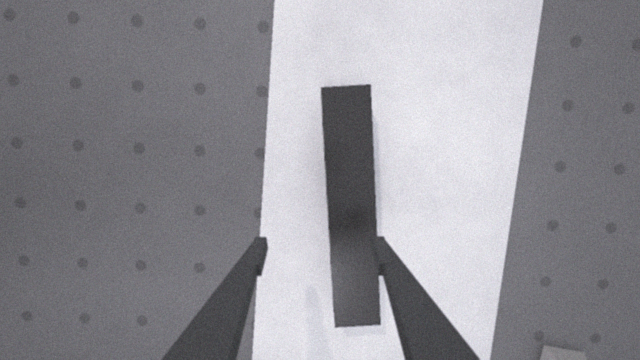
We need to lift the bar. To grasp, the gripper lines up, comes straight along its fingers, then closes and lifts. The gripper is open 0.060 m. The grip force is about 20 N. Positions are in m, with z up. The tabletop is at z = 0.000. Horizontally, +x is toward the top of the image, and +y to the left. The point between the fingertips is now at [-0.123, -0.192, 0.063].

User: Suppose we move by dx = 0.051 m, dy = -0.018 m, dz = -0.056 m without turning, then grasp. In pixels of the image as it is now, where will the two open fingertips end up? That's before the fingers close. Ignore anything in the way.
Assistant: [304, 155] and [380, 154]

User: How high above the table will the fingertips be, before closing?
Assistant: 0.007 m

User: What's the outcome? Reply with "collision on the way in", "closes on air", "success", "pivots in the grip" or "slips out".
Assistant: success
